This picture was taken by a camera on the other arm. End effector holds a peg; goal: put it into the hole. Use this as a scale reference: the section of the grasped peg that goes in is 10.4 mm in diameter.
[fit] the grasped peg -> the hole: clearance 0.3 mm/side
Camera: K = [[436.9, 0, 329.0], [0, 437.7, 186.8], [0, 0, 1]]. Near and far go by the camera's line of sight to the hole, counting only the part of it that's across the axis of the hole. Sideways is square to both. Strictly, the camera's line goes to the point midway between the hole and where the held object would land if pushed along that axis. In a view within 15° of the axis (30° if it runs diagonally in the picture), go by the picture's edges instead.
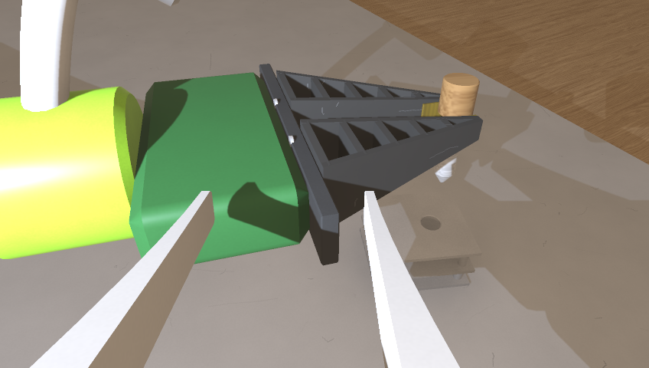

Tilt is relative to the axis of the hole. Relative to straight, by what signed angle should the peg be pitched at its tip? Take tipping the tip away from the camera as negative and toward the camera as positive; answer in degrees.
-4°
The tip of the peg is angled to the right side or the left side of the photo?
It is angled to the right side.
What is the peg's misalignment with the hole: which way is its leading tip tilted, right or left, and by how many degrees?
Right, 3 degrees
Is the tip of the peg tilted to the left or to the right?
The tip is tilted to the right.
